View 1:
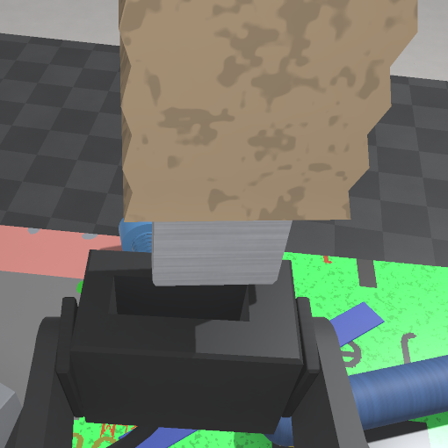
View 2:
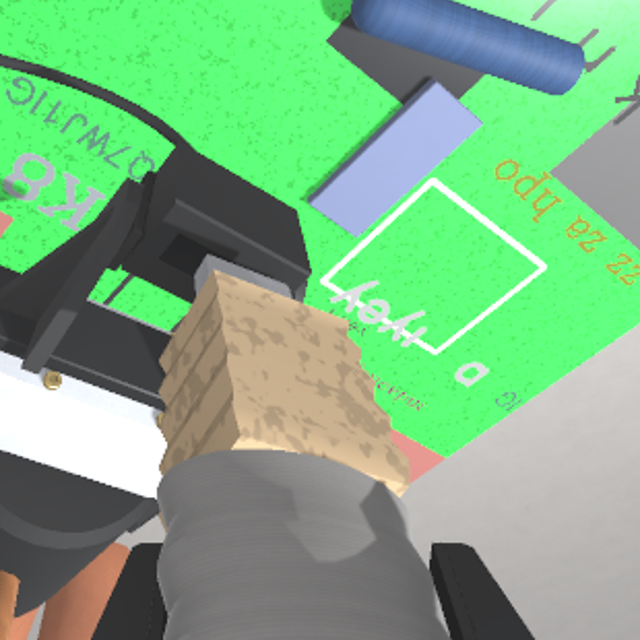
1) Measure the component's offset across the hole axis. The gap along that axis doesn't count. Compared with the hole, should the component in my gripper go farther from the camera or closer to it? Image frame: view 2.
It should go closer to the camera.
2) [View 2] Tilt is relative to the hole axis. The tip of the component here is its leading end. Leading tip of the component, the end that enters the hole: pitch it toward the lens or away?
Toward the lens
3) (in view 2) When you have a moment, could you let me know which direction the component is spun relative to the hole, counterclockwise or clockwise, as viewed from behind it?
Counterclockwise
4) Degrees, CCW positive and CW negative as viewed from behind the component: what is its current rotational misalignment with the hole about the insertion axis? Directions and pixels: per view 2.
7°
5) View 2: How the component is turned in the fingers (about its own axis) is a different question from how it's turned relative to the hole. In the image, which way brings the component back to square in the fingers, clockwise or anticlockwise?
anticlockwise
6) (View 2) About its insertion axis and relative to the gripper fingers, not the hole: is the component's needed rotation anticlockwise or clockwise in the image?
anticlockwise
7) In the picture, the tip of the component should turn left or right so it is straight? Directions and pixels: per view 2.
right
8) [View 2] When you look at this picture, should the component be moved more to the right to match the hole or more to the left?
left
